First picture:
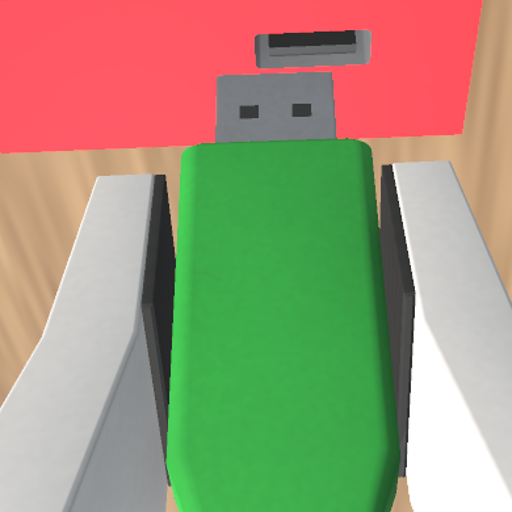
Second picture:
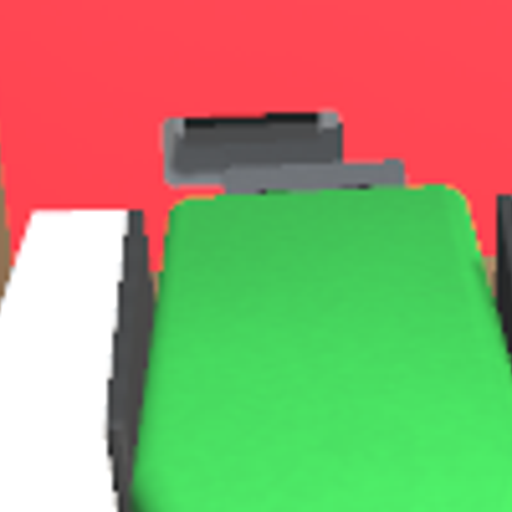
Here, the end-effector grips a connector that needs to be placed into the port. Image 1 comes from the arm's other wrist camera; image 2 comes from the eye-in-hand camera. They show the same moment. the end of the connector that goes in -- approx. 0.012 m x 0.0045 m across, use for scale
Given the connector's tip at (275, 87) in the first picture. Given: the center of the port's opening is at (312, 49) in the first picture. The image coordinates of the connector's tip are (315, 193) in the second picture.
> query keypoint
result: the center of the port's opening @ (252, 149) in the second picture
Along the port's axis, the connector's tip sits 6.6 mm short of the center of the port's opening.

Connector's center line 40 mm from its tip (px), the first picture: (283, 427)
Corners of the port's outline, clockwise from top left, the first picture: (253, 34), (371, 29), (370, 64), (255, 69)
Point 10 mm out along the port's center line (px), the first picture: (317, 116)
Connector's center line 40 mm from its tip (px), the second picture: (334, 497)
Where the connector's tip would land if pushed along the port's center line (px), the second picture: (313, 162)
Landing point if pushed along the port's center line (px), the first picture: (273, 43)
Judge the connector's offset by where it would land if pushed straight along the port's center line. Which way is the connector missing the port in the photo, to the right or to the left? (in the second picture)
It's missing it to the right.
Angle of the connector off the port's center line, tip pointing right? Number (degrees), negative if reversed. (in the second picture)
-1
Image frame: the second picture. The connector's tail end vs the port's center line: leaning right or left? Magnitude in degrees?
Right, 1°
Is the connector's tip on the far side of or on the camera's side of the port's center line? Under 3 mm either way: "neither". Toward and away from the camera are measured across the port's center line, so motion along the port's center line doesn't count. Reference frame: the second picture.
neither
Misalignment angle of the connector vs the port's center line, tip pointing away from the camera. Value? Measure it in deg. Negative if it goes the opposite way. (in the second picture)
-1
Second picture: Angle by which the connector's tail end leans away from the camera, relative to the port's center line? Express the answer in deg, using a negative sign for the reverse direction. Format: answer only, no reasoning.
1
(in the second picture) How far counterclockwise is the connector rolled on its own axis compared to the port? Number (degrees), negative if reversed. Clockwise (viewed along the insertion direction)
0
